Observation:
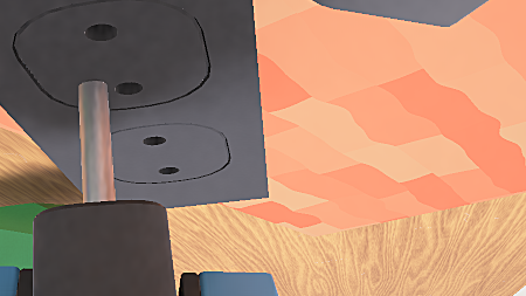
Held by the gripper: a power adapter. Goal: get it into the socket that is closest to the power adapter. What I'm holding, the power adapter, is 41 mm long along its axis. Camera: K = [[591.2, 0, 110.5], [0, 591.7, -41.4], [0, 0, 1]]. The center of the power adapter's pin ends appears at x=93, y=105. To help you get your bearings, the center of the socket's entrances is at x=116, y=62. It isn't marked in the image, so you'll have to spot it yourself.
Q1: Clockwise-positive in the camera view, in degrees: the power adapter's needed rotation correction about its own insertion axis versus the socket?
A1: -14°

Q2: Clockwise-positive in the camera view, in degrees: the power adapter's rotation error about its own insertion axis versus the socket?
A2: 14°

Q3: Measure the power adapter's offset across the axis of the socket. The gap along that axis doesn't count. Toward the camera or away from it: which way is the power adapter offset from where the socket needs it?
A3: Away

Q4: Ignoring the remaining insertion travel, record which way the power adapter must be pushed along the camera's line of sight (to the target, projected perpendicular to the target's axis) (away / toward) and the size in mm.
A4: Toward, 8.4 mm

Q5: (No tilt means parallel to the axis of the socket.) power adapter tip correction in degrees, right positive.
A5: 2

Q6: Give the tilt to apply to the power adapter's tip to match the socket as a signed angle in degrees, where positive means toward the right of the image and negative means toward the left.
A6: +2°

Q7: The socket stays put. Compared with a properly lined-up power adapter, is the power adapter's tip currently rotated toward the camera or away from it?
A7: The tip is rotated 4° toward the camera.
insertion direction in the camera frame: [-0.04, -0.79, 0.62]
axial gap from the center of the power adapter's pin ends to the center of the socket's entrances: 3.2 mm
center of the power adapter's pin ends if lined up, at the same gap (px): x=117, y=81
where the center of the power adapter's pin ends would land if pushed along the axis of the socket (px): x=93, y=87
